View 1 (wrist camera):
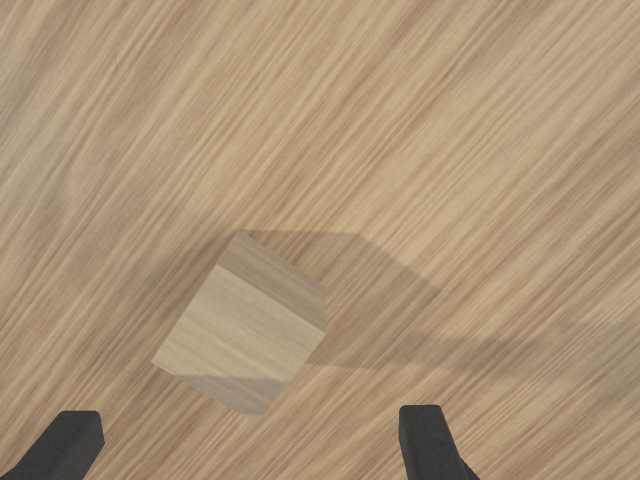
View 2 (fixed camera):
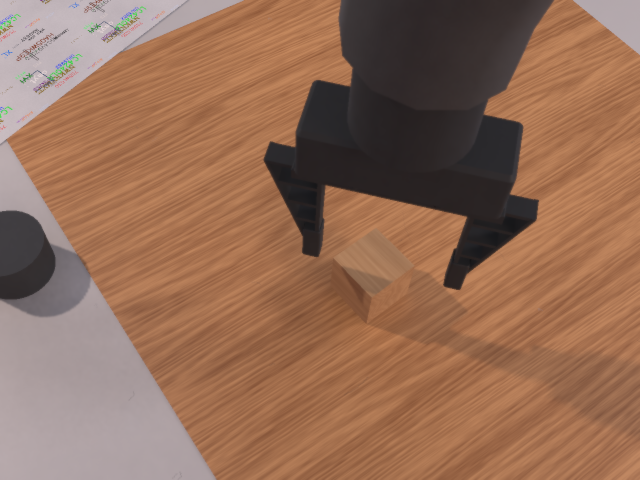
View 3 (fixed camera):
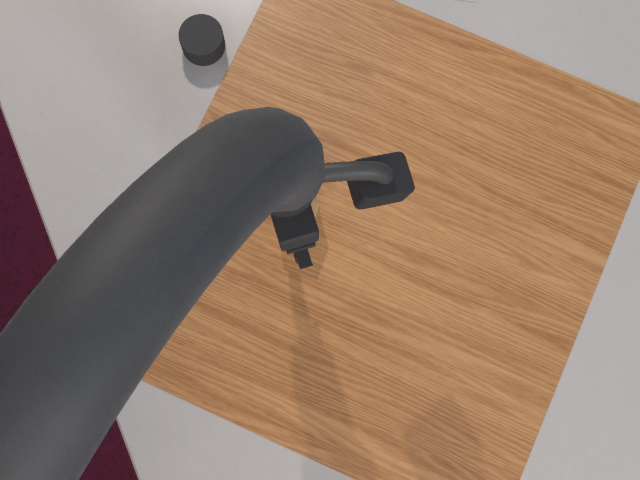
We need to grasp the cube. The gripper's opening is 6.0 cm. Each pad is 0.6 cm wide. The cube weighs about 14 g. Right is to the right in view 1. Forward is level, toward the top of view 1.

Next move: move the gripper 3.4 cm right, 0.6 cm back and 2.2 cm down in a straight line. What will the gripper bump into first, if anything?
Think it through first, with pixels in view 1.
Path of the gripper's tip: [250, 425] to [398, 388]
Height above the table: 4.3 cm to 2.1 cm
After 2.8 cm, a finger hits the cube at [224, 387].
Answer: The cube
